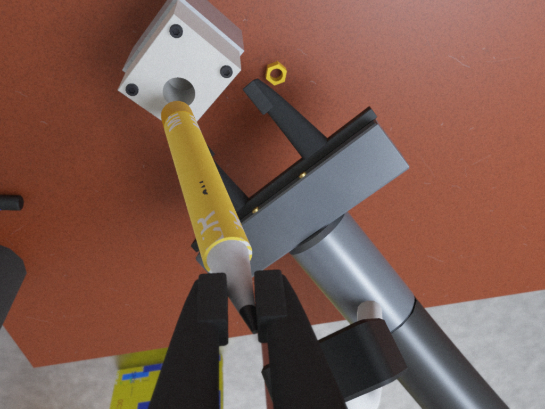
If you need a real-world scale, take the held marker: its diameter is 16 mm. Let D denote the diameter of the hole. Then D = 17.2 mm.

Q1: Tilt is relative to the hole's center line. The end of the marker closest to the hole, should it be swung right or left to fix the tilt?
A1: It should be swung right.
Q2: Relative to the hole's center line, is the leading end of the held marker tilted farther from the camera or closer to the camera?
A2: Farther
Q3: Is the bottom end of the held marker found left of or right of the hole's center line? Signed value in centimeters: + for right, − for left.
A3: 0.08
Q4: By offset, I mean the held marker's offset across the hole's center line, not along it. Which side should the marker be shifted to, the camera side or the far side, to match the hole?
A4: The camera side, 4.9 mm.
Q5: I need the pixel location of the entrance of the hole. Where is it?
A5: (179, 92)
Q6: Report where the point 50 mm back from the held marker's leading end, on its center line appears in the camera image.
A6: (193, 161)
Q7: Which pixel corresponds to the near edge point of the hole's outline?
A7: (181, 77)
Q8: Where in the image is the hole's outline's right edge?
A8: (195, 96)
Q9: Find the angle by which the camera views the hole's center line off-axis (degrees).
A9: 23°
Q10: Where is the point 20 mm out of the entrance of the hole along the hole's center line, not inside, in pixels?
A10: (176, 108)
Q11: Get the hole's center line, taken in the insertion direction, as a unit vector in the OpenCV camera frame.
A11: [-0.09, -0.59, 0.80]
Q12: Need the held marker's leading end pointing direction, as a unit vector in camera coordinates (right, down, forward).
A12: [-0.31, -0.55, 0.78]
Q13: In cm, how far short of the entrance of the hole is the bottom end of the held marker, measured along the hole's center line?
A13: 1.69 cm
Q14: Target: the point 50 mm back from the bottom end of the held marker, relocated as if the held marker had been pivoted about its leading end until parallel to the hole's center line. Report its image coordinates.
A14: (167, 165)
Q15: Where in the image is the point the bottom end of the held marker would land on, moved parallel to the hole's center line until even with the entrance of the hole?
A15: (179, 101)
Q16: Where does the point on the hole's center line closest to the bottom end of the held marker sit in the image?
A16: (176, 106)
